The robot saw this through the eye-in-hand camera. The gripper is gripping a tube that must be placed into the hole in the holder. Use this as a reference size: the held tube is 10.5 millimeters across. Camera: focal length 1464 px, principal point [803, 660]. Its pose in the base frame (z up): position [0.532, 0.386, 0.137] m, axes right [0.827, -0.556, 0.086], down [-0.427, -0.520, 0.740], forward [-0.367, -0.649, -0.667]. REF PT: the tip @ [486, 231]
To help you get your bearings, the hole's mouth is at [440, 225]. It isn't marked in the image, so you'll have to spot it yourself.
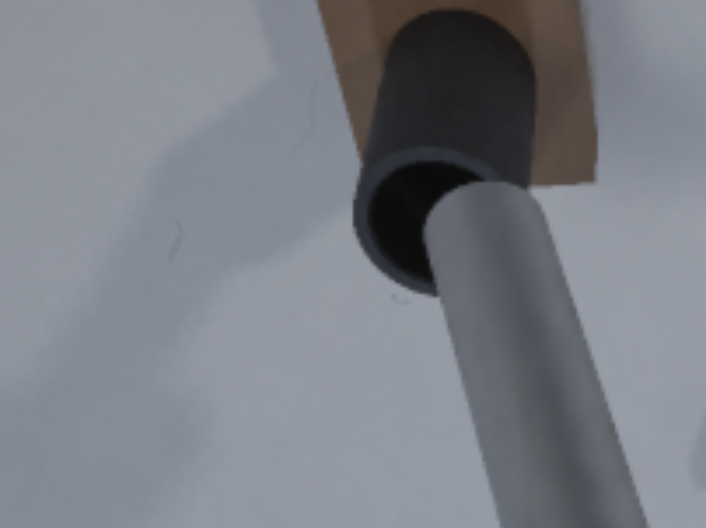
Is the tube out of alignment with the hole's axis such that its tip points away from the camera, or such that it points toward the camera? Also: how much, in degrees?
Toward, 5°
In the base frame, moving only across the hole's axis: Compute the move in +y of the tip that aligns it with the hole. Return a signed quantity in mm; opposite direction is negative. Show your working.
Move right ≈ -4.0 mm, along [0.65, -0.76, 0.00]
Move away from the camera ≈ 5.9 mm, along [-0.76, -0.65, 0.00]
y: -4.0 × -0.76 + 5.9 × -0.65 = -0.8 mm
Final answer: -0.8
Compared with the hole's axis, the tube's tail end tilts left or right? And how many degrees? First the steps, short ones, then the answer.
Tip at [486, 231]
30 mm back along its center line: [563, 489]
If it were straight, that would be at [462, 456]
The difference has a component of 106.4 px right
At about 13.73 px/mm, that's 106.4 / 13.73 = 7.7 mm
Its tail end leans asin(7.7 / 30) = 15° that way, so its tip points left
Final answer: Right, 15°
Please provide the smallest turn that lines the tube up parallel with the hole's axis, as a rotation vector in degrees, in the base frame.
[-15, -6, 0]
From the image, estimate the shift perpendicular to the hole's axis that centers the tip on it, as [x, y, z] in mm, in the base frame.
[-7.1, -0.7, 0.0]
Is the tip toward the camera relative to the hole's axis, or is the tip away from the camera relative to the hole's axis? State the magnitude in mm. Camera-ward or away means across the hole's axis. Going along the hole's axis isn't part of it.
Toward, 5.9 mm
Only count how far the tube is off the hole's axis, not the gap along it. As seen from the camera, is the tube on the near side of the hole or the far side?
near
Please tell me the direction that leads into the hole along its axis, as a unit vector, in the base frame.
[0.00, 0.00, -1.00]
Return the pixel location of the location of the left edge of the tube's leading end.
[424, 230]
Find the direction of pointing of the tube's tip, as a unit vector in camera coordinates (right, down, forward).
[-0.31, -0.80, 0.51]
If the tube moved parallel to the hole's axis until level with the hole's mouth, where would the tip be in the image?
[492, 178]
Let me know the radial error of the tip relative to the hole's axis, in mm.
7.1 mm
